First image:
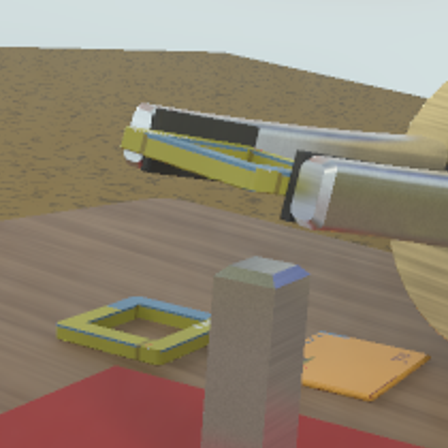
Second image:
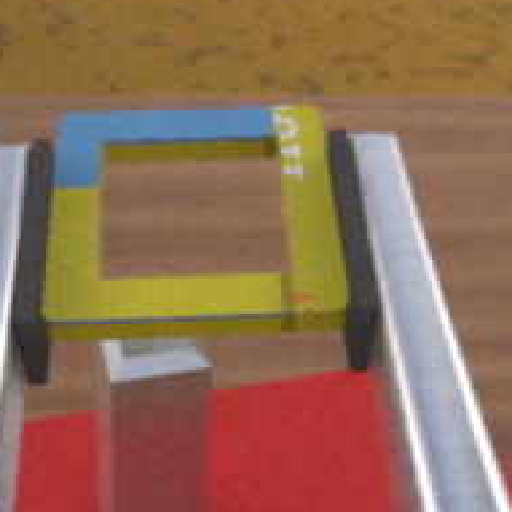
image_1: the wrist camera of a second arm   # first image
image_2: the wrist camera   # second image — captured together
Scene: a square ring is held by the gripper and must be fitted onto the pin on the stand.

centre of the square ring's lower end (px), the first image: (245, 176)
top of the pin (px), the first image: (263, 265)
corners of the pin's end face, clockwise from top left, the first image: (228, 265), (255, 256), (297, 264), (272, 274)
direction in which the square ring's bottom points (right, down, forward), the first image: [-0.24, 0.97, -0.05]
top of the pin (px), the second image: (151, 329)
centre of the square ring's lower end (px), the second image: (193, 225)
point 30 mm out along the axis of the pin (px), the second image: (154, 142)
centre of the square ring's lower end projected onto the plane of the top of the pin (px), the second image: (189, 321)
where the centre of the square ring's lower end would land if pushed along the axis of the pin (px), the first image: (238, 260)

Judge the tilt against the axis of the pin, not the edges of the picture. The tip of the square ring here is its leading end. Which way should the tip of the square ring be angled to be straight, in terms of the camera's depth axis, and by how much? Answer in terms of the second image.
Toward the camera, 11°

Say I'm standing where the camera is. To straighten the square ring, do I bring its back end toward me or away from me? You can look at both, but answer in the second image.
Away

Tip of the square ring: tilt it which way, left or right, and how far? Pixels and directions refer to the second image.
3° to the left

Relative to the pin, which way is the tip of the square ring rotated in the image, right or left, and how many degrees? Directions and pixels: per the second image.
Right, 3 degrees

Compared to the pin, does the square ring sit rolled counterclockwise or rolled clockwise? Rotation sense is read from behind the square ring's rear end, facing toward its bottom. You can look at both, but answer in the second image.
clockwise

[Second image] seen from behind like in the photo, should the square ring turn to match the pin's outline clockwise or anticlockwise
anticlockwise

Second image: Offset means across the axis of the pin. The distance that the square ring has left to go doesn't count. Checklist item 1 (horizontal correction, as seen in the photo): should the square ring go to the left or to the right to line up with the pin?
Left
